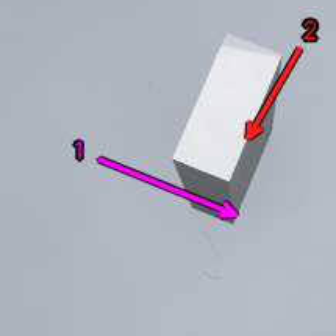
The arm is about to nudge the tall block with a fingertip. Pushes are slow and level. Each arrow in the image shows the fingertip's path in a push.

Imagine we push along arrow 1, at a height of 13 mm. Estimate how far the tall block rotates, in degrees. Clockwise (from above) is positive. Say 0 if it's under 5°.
-46
